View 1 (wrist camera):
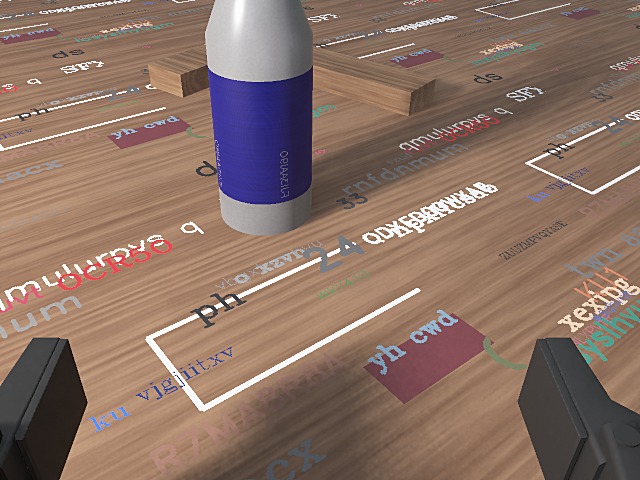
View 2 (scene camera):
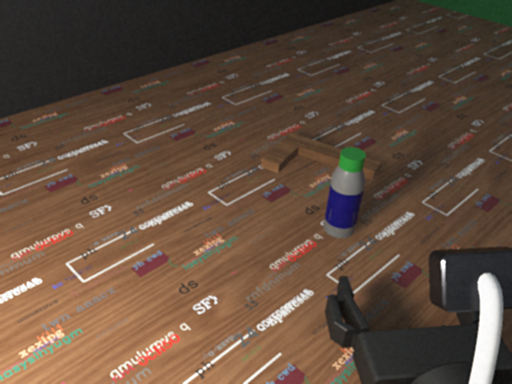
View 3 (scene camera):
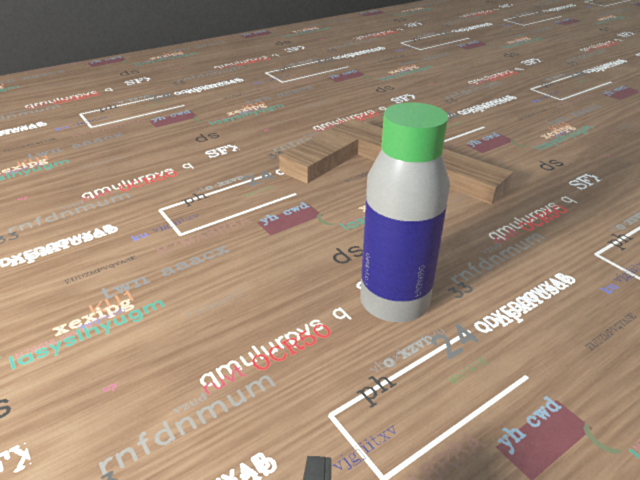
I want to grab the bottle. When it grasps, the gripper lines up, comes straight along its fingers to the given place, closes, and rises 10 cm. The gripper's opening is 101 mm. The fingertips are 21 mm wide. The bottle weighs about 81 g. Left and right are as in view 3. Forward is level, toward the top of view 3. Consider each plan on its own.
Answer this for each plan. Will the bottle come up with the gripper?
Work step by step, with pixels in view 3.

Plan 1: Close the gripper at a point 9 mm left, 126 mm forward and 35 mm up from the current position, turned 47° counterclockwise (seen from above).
Open fingertips: (342, 229) and (473, 151)
Their height above the table: 75 mm
Way in: clear.
The fingers overlap it by 15 mm from their tips.
Width at the pads: 37 mm
Once gripped, the pads press on it about 15° from head-on.
Weight: about 81 g
Center of mass: (403, 226)
The pads can hold that.
Answer: Yes.

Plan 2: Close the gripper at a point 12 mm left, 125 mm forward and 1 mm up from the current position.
Open fingertips: (304, 242) and (502, 247)
Their height above the table: 40 mm
Way in: clear.
The fingers overlap it by 15 mm from their tips.
Width at the pads: 37 mm
Once gripped, the pads press on it about 20° from head-on.
Weight: about 81 g
Center of mass: (403, 226)
The pads can hold that.
Answer: Yes.
